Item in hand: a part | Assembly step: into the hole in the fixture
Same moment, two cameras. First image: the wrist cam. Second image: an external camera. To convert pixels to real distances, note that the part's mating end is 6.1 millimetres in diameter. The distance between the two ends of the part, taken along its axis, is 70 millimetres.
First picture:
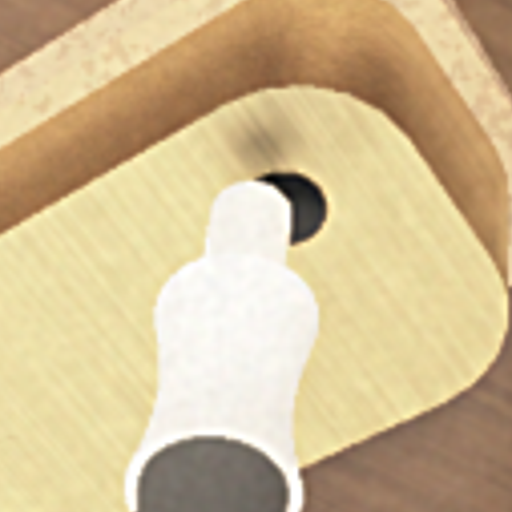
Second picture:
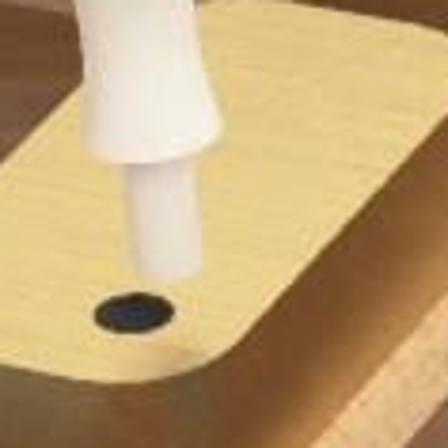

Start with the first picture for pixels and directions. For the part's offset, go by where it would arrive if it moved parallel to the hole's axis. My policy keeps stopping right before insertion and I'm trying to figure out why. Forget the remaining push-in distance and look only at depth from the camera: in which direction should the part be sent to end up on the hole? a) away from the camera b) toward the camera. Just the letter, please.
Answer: a

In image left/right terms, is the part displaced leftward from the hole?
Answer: Yes

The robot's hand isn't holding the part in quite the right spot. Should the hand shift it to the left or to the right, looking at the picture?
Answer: It should shift it to the right.

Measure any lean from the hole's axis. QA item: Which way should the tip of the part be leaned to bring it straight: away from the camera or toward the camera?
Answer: The tip should be leaned 4° away from the camera.

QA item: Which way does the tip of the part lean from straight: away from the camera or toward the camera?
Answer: The tip leans 4° toward the camera.

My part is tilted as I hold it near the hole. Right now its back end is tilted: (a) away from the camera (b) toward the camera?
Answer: a
